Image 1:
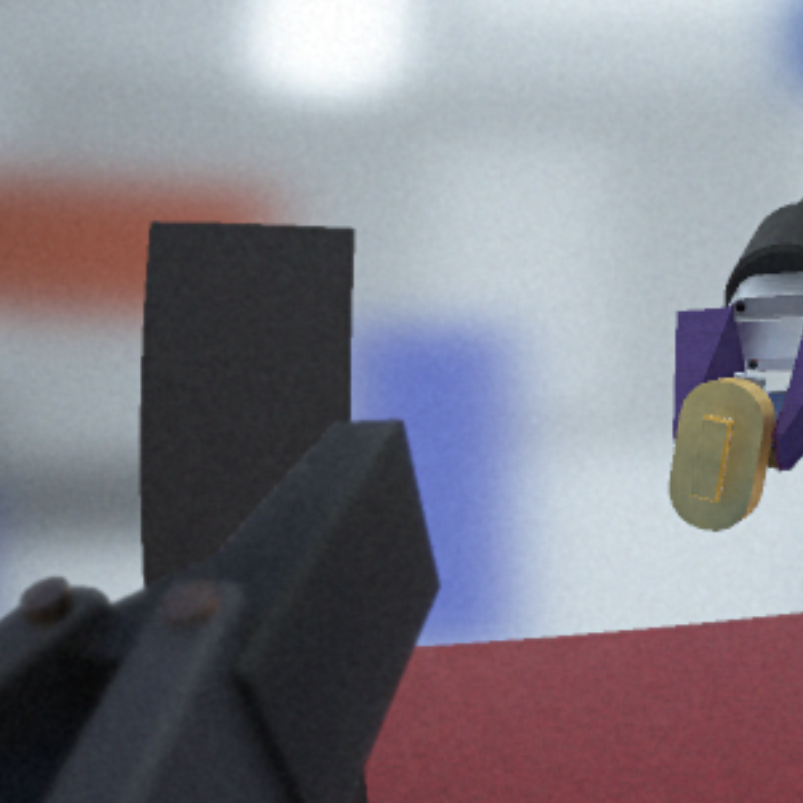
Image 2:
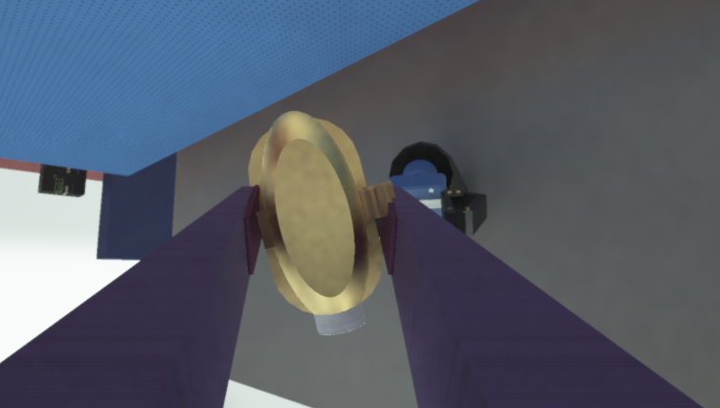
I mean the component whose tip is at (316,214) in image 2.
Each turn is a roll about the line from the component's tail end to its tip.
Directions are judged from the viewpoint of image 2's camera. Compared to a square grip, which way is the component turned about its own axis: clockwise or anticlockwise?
anticlockwise
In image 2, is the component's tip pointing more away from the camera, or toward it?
away
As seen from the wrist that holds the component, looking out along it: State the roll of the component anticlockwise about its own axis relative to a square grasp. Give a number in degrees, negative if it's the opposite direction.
14
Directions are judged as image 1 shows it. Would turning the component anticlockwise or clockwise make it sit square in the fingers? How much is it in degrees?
14 deg anticlockwise
